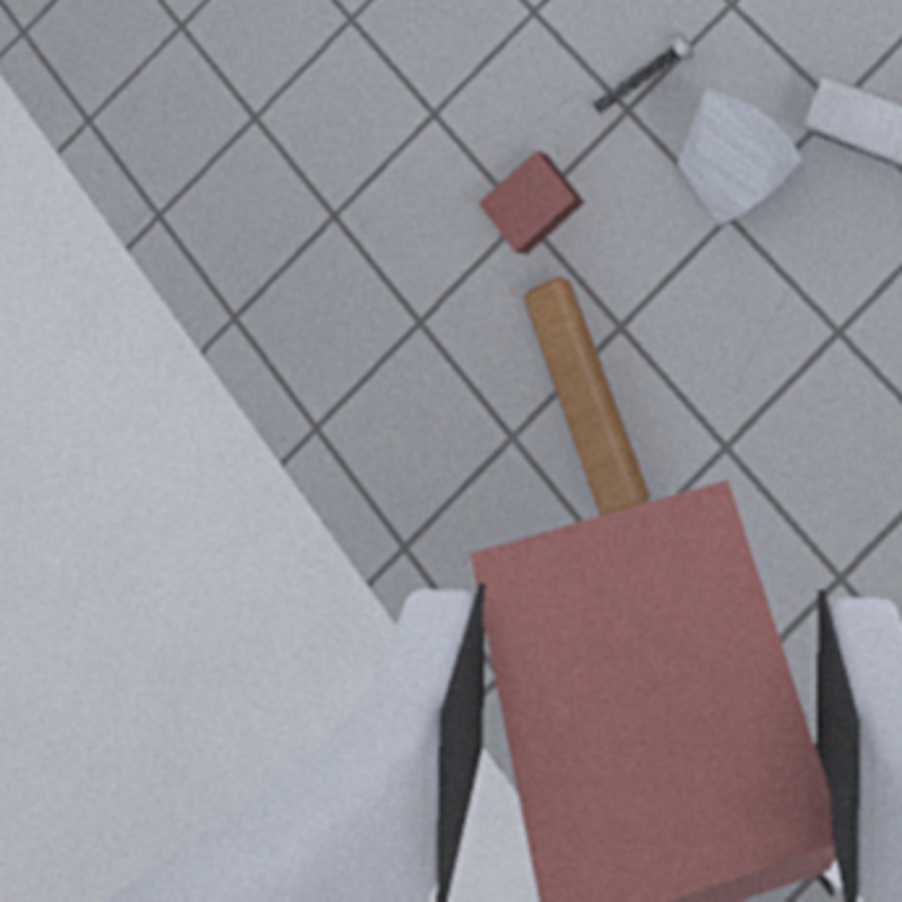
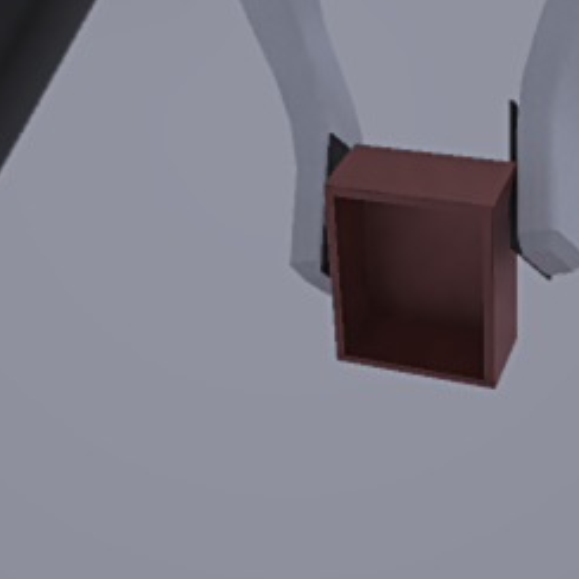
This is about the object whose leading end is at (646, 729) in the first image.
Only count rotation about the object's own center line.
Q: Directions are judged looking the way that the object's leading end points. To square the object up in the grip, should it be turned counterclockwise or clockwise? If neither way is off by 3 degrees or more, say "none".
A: Clockwise
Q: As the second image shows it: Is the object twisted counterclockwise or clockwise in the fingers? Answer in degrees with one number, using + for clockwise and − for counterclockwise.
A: 17.0
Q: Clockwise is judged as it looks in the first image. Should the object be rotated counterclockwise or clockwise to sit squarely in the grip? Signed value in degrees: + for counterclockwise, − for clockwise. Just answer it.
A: -17.0
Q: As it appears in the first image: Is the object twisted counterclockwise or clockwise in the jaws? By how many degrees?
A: 17.0 degrees counterclockwise
